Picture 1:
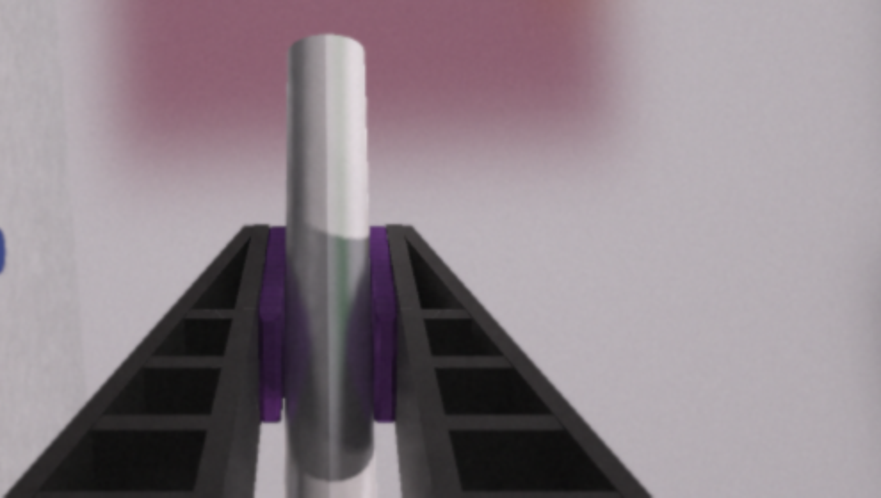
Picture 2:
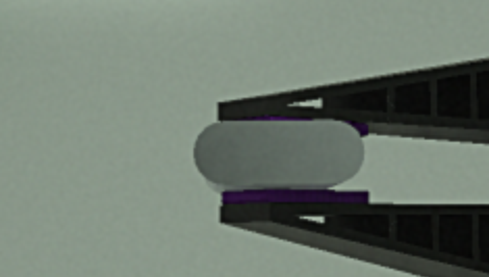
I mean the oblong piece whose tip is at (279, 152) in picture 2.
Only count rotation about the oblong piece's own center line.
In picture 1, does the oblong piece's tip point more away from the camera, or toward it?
Away
